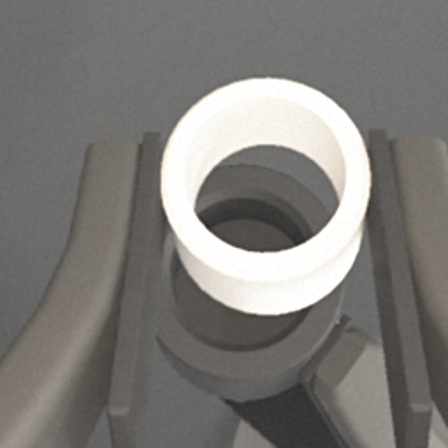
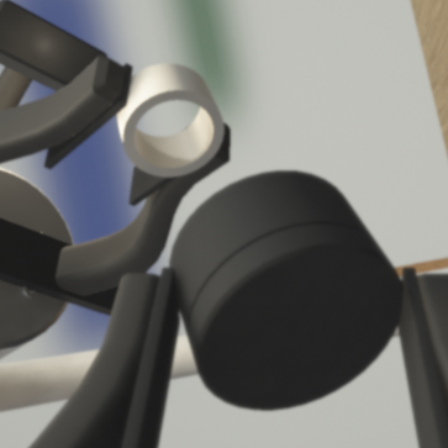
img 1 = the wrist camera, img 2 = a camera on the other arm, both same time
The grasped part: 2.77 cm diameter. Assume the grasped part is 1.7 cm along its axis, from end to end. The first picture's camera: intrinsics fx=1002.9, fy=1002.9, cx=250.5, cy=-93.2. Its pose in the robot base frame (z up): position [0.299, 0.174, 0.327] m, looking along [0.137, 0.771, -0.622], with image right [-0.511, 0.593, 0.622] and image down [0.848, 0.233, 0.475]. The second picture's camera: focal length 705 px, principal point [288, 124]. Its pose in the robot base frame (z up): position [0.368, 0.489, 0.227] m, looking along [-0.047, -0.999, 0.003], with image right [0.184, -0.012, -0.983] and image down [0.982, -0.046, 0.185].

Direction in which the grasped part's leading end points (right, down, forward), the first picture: [0.03, 0.58, 0.81]
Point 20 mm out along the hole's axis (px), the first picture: [237, 236]
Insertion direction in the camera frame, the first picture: [0.02, 0.56, 0.83]
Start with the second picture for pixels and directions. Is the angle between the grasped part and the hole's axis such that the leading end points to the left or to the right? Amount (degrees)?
2 deg left
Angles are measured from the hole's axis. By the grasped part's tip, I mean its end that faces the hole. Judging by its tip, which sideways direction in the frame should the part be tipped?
Right
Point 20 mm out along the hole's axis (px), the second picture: [238, 196]
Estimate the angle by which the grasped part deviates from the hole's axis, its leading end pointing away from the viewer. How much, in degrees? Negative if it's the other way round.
0
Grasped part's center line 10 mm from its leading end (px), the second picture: [168, 116]
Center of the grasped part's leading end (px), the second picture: [174, 135]
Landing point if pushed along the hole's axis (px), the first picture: [268, 301]
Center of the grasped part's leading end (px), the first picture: [267, 214]
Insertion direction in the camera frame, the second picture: [0.33, 0.49, -0.81]
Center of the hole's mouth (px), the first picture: [240, 266]
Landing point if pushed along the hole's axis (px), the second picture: [227, 265]
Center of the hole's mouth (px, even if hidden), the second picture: [264, 250]
